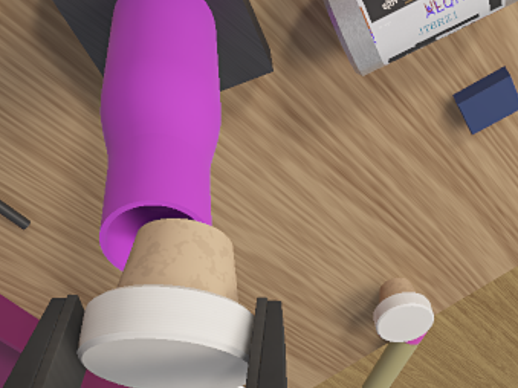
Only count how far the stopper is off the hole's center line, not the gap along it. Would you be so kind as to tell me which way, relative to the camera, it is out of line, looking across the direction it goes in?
Toward the camera
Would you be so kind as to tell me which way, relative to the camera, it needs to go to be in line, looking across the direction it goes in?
Away from the camera
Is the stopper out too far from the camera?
No
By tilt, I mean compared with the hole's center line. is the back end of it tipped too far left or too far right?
left
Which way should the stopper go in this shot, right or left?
It should go left.
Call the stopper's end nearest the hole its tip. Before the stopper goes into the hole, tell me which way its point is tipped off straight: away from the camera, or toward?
Toward
